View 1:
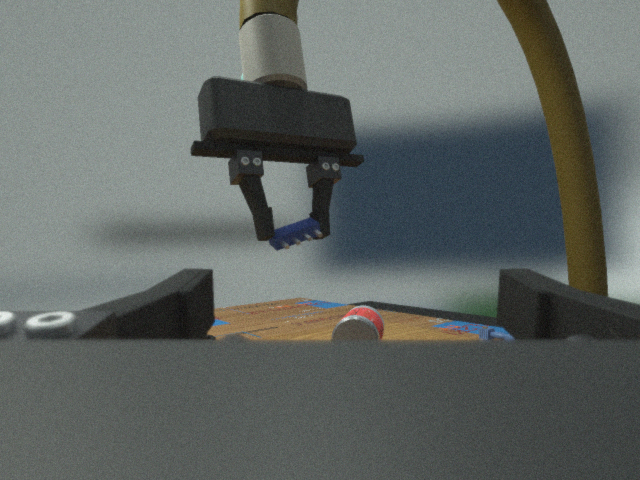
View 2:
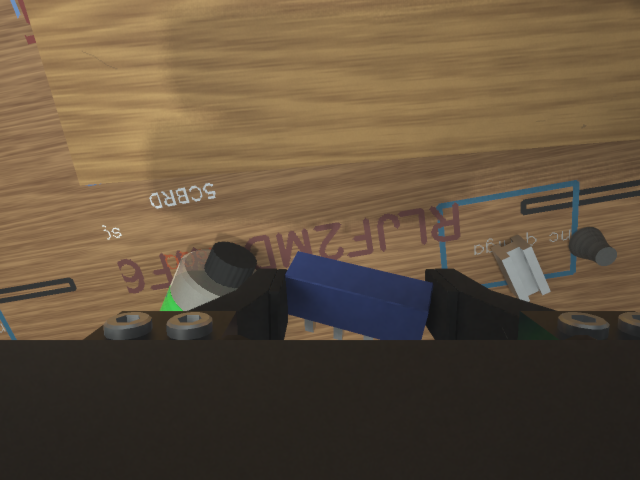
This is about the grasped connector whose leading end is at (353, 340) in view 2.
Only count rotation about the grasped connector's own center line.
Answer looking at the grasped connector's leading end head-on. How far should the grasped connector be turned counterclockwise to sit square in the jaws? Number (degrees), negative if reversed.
-19
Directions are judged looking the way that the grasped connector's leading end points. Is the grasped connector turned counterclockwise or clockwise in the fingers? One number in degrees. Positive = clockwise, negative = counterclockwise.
19
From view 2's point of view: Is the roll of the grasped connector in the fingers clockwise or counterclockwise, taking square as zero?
Clockwise
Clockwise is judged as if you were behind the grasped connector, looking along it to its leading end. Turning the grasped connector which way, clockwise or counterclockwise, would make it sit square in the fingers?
Counterclockwise
